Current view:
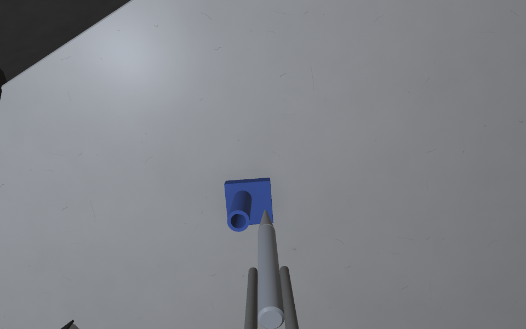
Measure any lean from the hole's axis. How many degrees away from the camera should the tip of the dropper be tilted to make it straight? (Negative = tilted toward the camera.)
5°

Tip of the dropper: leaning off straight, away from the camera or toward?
Toward

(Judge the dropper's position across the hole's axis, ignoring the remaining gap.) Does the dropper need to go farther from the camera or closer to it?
Farther from the camera, by 9.6 mm.

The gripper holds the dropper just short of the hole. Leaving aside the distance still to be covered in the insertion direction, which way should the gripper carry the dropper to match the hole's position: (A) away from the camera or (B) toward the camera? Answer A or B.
A

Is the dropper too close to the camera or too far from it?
Too close

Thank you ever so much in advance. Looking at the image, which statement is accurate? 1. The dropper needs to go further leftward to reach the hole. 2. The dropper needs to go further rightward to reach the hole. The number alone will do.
1

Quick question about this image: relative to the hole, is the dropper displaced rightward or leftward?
It's displaced rightward.
